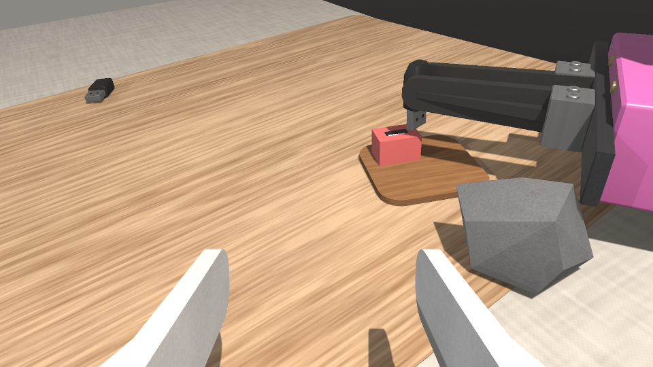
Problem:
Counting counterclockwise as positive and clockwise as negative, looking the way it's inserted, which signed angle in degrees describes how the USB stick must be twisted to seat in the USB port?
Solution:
-33°
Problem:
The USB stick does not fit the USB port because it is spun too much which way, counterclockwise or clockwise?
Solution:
counterclockwise
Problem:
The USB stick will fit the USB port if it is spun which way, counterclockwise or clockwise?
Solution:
clockwise
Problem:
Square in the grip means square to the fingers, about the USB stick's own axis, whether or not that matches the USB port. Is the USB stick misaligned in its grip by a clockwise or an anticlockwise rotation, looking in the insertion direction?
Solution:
Clockwise
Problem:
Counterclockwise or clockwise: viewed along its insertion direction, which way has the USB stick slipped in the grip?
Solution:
It has slipped clockwise in the grip.
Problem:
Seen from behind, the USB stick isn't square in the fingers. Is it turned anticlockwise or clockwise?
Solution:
clockwise
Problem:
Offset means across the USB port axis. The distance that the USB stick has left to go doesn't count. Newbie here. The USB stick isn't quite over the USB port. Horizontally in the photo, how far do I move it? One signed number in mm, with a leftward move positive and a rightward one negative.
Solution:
+10.7 mm
